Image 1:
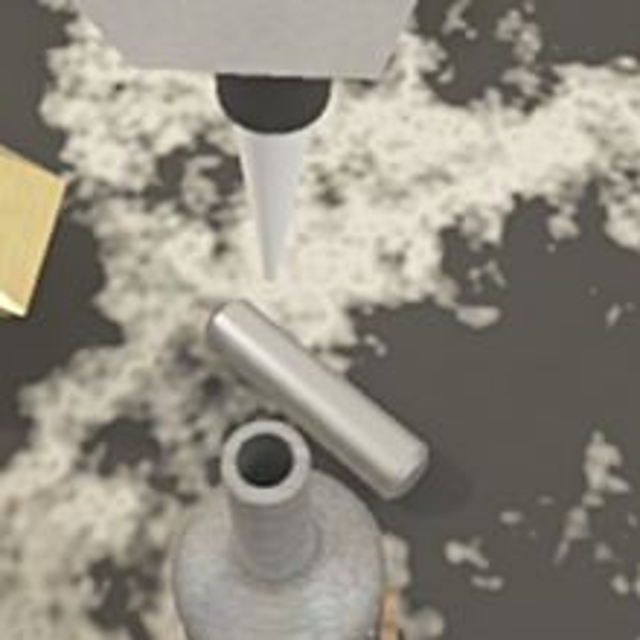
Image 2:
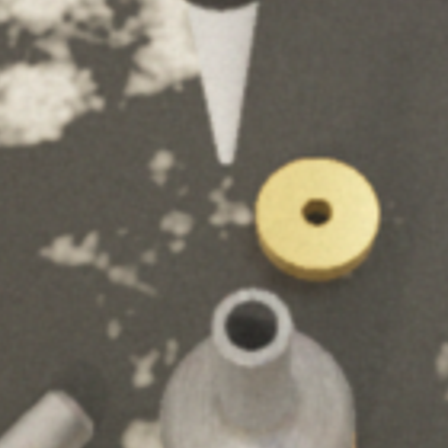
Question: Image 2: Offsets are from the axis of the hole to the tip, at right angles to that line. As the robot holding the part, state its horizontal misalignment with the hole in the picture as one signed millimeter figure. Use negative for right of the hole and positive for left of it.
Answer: +1.5 mm

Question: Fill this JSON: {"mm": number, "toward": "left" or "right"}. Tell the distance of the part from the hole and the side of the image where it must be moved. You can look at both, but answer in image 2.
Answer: {"mm": 1.5, "toward": "right"}

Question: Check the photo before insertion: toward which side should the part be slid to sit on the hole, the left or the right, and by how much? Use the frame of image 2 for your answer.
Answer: The right, 1.5 mm

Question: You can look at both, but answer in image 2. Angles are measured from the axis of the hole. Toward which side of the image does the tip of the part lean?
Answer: Left

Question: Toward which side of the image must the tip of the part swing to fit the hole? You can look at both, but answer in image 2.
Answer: Right

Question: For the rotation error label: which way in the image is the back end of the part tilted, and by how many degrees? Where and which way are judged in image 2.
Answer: Right, 2°

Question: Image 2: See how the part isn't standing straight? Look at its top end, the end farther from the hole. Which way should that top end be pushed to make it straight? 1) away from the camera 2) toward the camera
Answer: 2

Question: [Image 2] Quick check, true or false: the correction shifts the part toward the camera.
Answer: True

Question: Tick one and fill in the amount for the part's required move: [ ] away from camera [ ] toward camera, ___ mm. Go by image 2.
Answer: Toward camera, 2.8 mm

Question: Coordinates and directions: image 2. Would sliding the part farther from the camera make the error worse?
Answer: Yes
